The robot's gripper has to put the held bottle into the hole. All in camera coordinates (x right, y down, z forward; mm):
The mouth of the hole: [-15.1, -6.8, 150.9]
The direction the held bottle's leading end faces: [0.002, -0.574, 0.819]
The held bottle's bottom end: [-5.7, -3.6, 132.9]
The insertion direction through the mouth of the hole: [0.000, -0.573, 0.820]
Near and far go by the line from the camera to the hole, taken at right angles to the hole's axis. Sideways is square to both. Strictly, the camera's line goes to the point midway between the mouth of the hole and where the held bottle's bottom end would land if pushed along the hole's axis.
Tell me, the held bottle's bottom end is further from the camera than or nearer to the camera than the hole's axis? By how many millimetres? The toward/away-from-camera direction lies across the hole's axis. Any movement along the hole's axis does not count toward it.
9 mm nearer
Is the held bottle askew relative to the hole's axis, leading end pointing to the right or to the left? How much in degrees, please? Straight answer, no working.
0 deg
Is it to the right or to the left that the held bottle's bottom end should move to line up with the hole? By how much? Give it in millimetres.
8 mm left
